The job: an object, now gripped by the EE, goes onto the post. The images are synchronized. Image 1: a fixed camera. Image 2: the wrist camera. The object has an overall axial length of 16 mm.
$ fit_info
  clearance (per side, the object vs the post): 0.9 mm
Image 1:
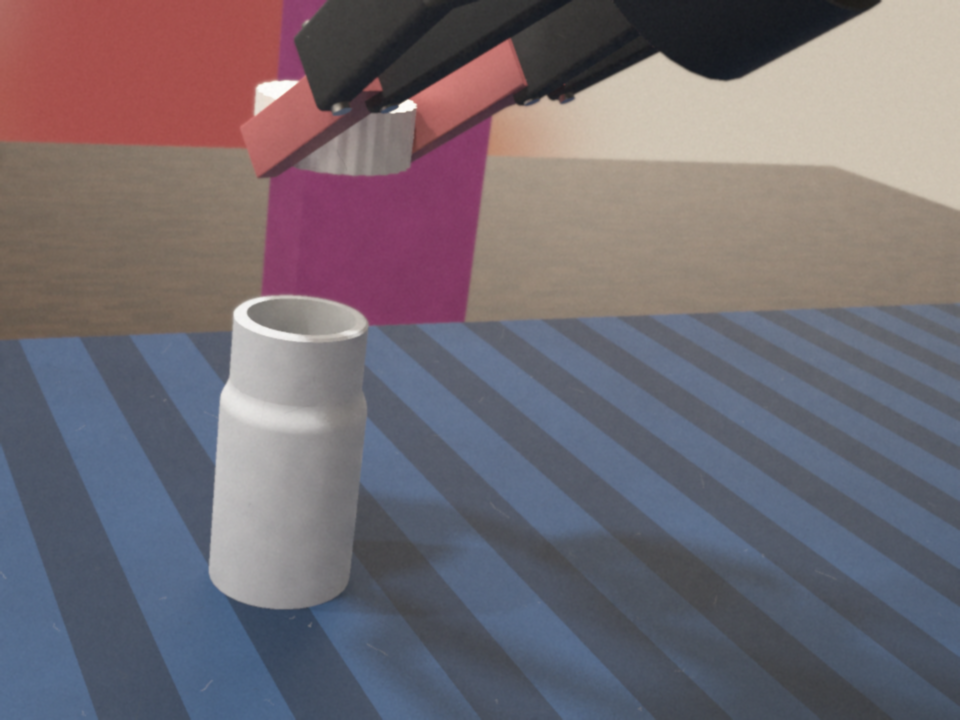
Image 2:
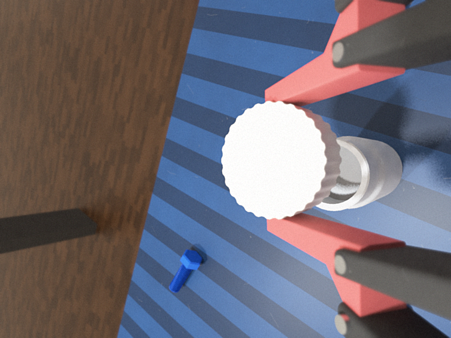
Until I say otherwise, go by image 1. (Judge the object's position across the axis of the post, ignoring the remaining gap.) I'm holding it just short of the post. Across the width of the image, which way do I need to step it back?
To the left.

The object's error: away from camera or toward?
Away from the camera.
